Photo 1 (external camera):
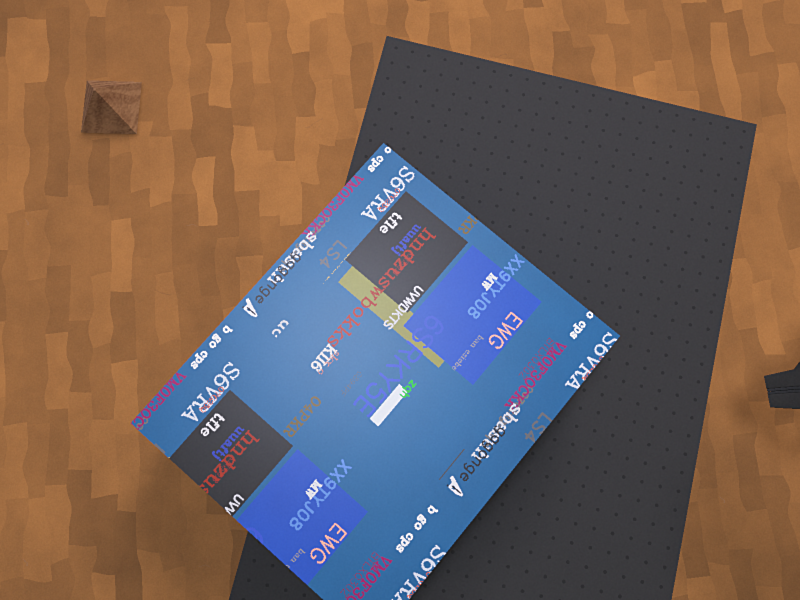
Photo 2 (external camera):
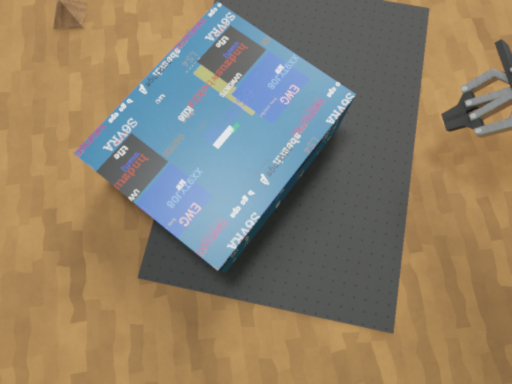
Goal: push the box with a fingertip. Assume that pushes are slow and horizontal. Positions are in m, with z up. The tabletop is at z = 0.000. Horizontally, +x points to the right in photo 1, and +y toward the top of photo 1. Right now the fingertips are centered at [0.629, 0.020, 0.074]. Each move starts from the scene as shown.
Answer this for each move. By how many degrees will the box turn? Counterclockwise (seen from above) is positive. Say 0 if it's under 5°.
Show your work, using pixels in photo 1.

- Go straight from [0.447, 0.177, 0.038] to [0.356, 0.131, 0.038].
Center of mass: [380, 381]
Path: [444, 154] to [306, 220]
Looking along the push, its line passes 0.115 m right of the center of mass.
Pushing on the right turns it counterclockwise.
Answer: 21

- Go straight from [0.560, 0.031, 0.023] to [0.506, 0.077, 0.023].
Center of mass: [380, 381]
Path: [618, 375] to [534, 306]
Looking along the push, its line passes 0.104 m right of the center of mass.
Pushing on the right turns it counterclockwise.
Answer: 15
